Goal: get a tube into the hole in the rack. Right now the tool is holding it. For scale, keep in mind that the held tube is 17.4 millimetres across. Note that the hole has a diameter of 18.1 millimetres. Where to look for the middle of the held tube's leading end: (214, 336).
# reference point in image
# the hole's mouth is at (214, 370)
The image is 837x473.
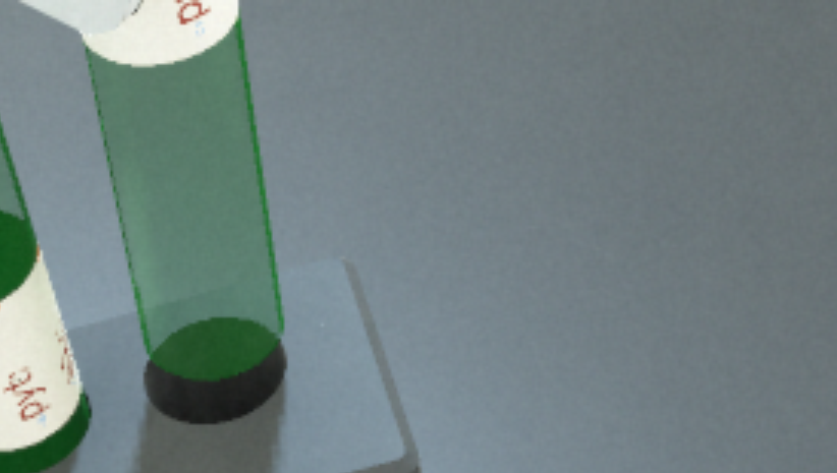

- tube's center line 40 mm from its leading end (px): (168, 69)
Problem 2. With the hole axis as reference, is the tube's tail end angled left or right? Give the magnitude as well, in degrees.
right, 3.0°
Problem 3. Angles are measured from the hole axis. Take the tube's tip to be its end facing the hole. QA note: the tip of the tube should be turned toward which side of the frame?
Right
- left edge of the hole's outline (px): (144, 387)
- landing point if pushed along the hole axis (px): (222, 370)
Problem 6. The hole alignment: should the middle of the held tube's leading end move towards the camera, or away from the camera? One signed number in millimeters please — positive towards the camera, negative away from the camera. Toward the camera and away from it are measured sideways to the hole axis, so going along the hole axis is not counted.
0
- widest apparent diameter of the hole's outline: 145 px
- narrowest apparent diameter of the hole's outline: 103 px
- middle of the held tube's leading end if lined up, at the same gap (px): (206, 335)
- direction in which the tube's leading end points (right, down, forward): [0.17, 0.63, 0.76]
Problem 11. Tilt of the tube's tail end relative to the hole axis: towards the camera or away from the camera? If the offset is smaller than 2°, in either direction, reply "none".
away
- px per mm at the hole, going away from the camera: 5.8
